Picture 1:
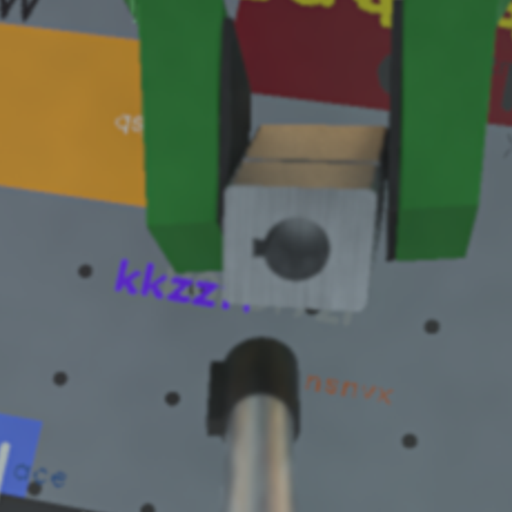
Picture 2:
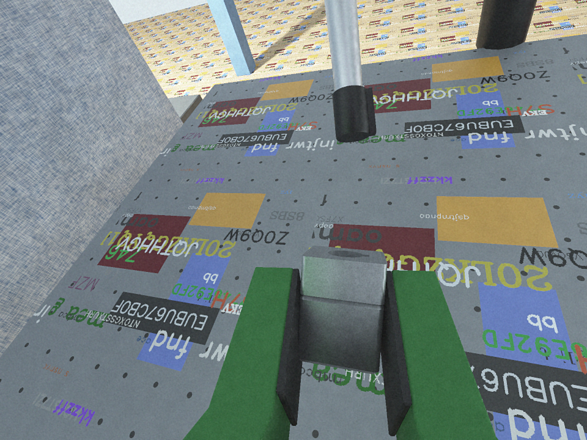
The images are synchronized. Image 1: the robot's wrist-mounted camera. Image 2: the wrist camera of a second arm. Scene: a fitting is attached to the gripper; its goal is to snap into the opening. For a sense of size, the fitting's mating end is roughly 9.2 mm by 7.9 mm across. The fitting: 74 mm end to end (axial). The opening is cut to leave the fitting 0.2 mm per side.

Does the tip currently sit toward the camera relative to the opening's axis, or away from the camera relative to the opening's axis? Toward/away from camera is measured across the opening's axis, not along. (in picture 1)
Away
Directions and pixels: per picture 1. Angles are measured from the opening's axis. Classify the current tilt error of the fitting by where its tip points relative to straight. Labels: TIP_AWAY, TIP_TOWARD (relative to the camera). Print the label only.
TIP_TOWARD
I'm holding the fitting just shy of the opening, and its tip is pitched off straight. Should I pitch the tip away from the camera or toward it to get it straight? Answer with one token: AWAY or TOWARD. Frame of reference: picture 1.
AWAY
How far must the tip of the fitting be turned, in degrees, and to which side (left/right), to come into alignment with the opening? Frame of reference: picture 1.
10 degrees, right
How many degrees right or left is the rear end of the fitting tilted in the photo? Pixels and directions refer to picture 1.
10° right.
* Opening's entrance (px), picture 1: (296,249)
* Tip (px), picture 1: (260,367)
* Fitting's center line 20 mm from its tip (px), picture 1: (259,489)
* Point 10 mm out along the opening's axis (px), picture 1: (284,284)
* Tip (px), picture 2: (353,137)
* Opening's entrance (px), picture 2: (345,253)
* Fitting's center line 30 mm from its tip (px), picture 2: (341,13)
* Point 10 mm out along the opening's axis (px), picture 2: (348,211)
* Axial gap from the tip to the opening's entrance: 27.1 mm
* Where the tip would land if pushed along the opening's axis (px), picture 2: (345,252)
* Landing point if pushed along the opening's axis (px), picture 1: (296,261)
